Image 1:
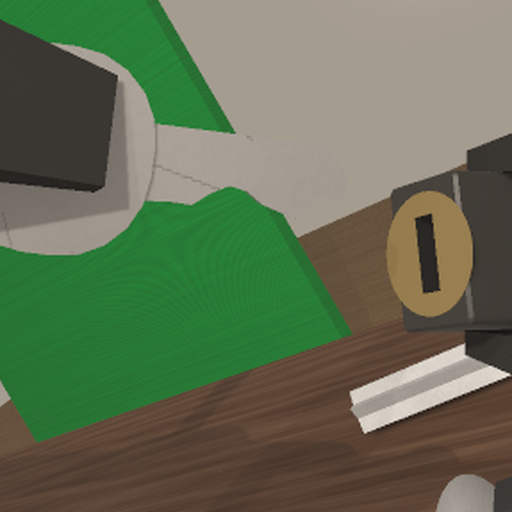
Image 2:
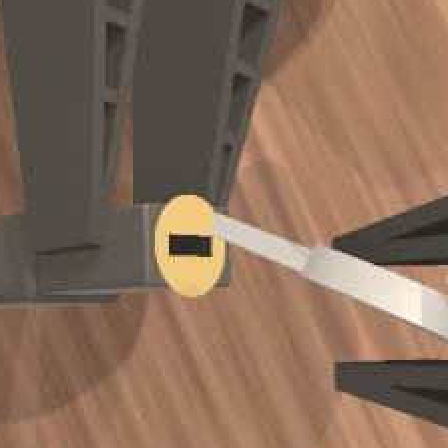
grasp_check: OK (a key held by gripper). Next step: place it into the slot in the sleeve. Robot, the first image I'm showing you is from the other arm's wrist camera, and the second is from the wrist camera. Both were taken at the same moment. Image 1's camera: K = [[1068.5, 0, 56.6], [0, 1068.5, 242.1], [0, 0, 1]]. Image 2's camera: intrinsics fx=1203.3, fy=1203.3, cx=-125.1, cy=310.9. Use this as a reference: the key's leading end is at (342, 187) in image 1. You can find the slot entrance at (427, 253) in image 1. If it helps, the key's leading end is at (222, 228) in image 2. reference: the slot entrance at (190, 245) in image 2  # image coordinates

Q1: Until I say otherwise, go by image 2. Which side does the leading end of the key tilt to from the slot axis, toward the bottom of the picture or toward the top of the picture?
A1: Up
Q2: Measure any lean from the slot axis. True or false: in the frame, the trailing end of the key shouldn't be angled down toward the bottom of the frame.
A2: True
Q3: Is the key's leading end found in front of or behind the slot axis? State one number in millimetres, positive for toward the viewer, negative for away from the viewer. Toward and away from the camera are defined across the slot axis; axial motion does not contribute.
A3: 7.3
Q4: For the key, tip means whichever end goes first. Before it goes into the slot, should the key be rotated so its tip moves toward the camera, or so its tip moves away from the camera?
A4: It should be rotated so its tip moves toward the camera.
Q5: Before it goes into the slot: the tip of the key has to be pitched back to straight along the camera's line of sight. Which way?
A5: Toward the lens
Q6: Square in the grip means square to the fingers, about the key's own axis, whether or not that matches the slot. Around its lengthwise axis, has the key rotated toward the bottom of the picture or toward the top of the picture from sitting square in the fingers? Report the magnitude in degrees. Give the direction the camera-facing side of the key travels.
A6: Up, 19°
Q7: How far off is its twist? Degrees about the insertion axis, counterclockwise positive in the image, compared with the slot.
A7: -17
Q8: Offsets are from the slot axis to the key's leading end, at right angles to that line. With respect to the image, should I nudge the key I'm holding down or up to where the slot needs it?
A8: down
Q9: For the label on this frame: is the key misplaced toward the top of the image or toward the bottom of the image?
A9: Top
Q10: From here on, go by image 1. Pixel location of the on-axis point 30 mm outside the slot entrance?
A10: (205, 252)
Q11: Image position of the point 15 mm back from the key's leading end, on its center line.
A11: (213, 170)
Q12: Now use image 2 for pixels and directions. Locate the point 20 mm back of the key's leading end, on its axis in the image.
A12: (327, 271)
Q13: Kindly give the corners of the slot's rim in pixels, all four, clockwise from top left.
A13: (167, 234), (211, 236), (212, 257), (168, 255)
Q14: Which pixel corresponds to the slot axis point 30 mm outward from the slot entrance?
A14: (377, 227)
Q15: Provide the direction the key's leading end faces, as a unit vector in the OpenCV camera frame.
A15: [-0.37, -0.32, 0.87]
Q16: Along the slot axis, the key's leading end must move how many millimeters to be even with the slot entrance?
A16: 12.2 mm
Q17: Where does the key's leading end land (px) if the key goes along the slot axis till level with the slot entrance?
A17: (154, 235)
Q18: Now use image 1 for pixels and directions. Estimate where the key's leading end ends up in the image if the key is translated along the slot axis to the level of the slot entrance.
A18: (428, 190)
